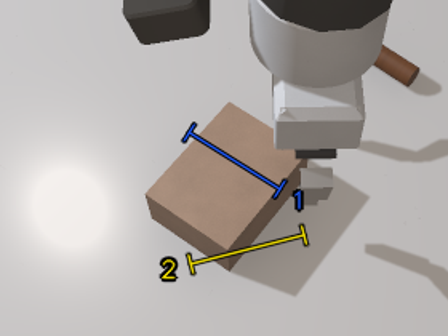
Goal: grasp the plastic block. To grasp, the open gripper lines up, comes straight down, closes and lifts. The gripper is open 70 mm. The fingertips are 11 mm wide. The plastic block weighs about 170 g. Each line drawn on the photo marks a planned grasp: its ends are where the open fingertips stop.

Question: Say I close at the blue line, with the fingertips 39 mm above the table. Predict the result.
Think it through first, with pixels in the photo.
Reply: Open fingertips: (189, 132) and (279, 189)
Way in: clear.
Between the pads: nothing. They close 5 mm short of it.
Answer: The fingers miss it, and close on air.
